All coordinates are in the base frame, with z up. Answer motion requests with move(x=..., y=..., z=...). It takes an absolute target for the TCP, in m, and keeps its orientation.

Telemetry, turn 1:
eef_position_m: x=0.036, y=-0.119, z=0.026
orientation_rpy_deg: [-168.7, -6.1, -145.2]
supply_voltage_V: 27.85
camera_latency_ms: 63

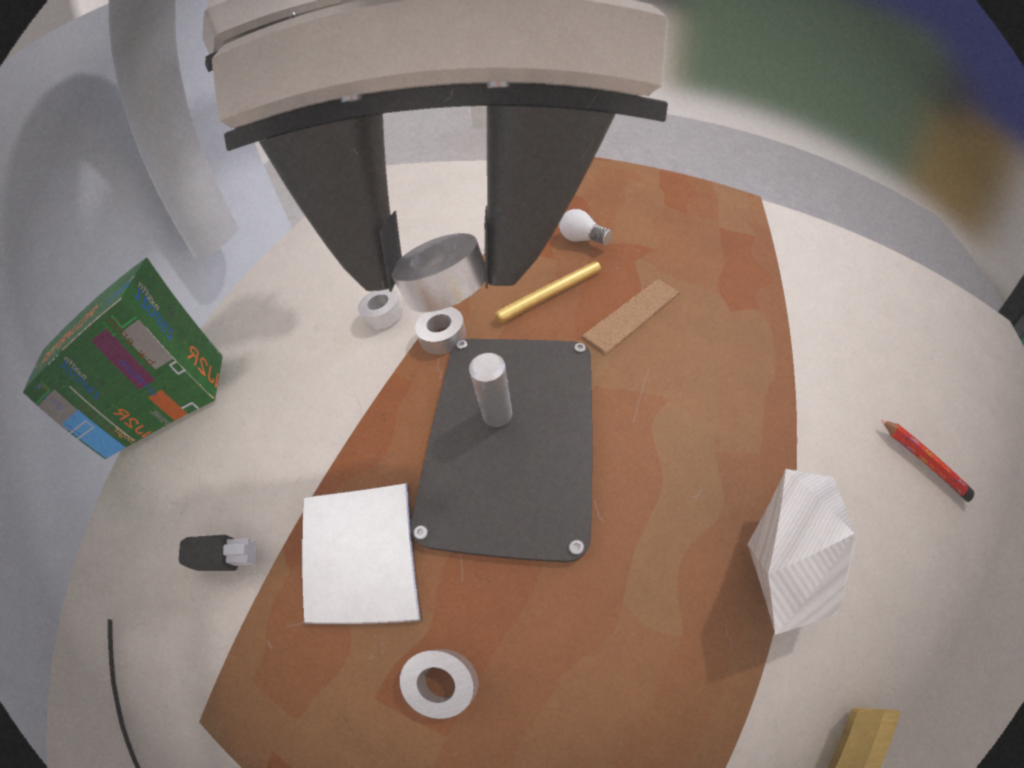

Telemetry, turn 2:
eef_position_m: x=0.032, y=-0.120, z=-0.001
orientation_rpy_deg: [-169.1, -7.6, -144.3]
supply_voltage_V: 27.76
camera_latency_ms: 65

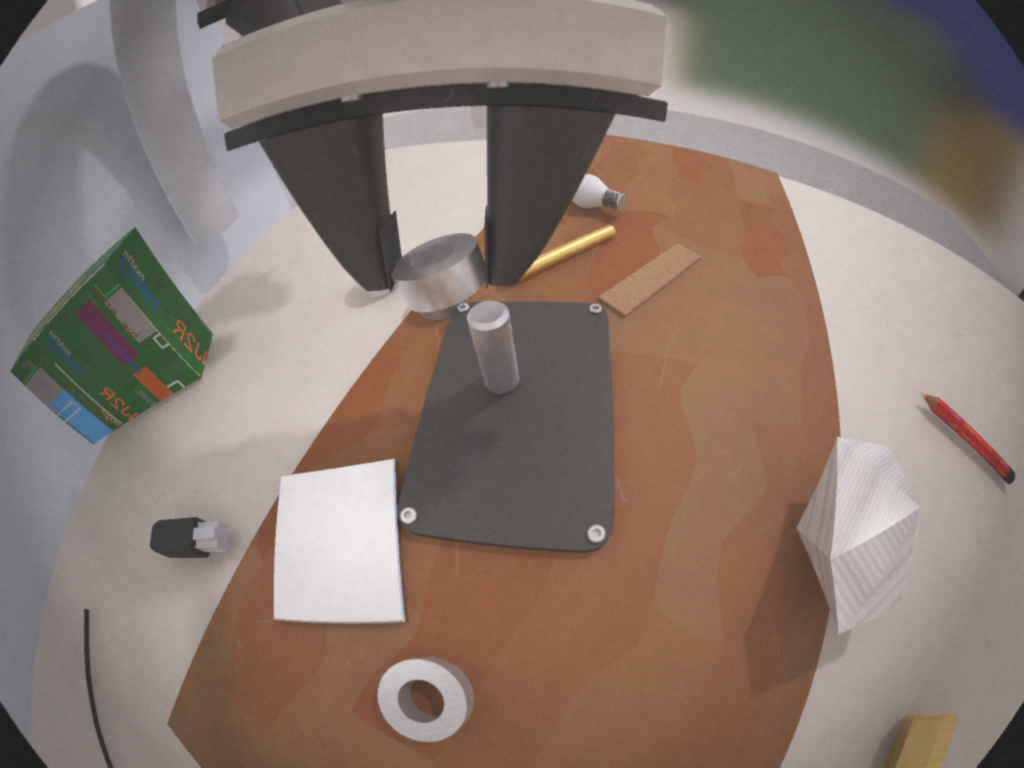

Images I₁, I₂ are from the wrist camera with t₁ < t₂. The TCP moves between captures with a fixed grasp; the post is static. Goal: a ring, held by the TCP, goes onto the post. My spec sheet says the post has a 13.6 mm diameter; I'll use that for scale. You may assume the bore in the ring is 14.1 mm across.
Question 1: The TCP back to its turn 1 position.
move(x=0.036, y=-0.119, z=0.026)
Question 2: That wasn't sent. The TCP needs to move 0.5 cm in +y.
move(x=0.032, y=-0.115, z=-0.001)
